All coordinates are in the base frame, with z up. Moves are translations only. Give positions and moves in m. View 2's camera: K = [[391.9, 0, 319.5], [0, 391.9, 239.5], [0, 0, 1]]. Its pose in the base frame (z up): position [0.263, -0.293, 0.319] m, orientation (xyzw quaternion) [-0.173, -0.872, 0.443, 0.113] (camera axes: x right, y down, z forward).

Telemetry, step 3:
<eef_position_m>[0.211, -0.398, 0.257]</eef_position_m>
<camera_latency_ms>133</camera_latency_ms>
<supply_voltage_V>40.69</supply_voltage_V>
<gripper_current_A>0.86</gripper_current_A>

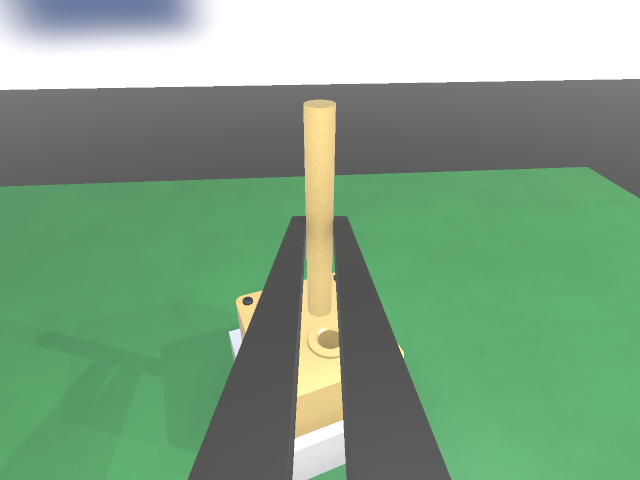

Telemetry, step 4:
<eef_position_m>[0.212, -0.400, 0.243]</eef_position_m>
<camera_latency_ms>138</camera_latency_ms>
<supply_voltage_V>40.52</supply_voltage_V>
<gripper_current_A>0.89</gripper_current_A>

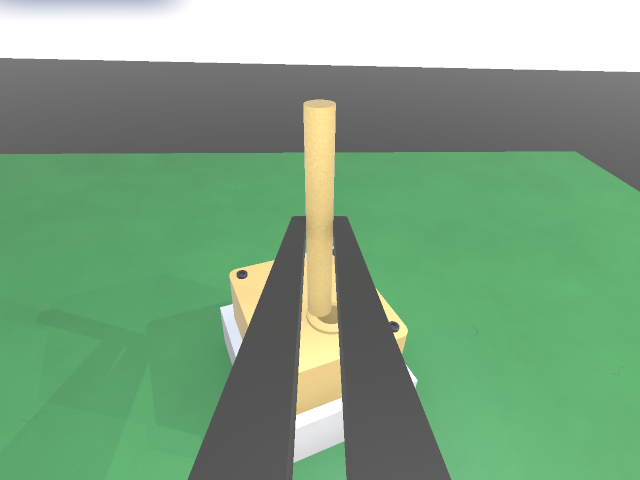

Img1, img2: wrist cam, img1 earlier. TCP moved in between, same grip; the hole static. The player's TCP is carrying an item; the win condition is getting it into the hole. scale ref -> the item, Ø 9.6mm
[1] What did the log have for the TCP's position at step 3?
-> [0.211, -0.398, 0.257]
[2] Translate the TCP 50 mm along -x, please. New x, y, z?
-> [0.162, -0.400, 0.243]
